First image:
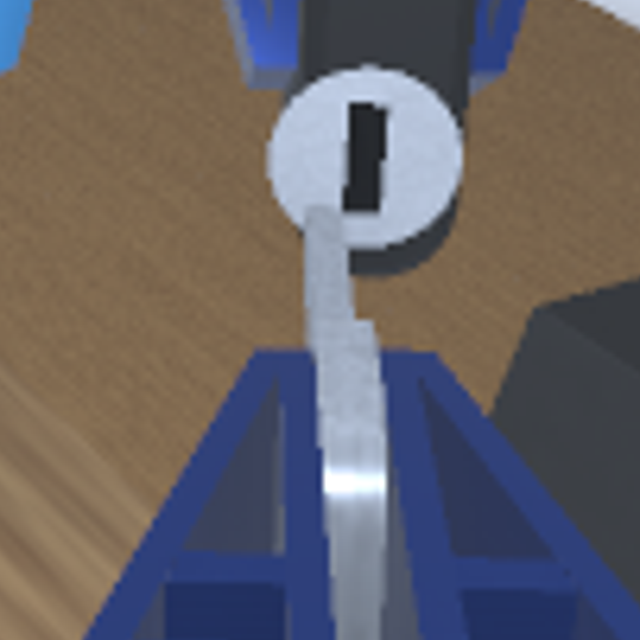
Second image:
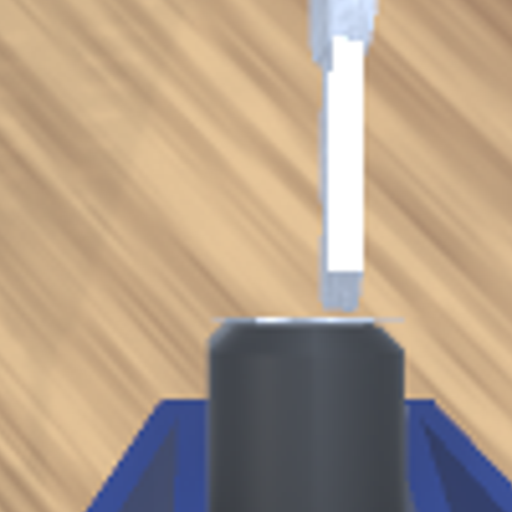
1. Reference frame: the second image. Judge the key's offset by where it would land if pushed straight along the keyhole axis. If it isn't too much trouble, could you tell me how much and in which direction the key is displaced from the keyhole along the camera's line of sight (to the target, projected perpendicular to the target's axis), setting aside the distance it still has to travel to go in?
7 mm away from the camera
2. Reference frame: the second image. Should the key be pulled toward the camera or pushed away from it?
pulled
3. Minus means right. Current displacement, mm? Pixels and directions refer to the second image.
-2 mm
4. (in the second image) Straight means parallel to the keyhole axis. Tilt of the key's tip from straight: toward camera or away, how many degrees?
Toward, 2°
